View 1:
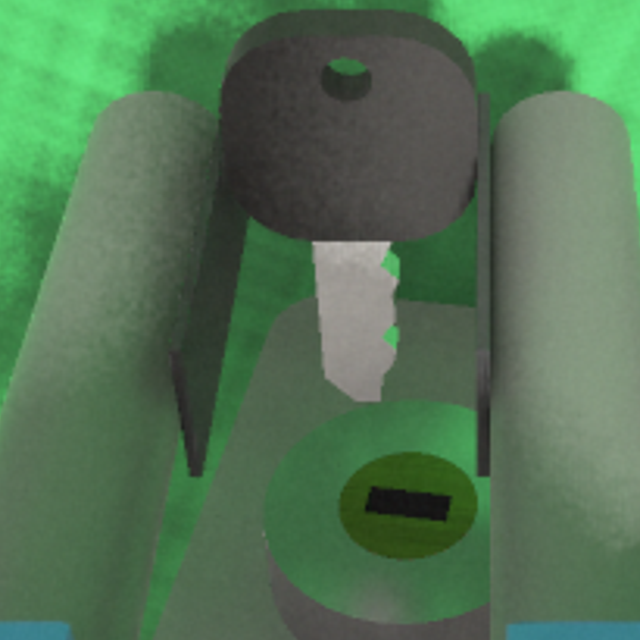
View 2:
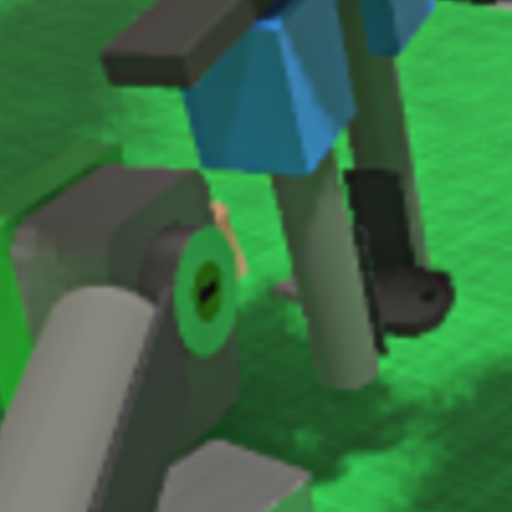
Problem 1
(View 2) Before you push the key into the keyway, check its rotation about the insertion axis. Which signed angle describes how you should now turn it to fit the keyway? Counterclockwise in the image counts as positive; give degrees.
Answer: -9°

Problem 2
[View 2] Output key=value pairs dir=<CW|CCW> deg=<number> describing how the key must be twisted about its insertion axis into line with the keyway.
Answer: dir=CW deg=9

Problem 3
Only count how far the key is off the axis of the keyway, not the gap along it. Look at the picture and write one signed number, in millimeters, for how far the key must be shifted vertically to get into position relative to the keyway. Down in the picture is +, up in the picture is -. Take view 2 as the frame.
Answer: +1.4 mm

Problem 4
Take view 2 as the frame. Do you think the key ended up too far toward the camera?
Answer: No
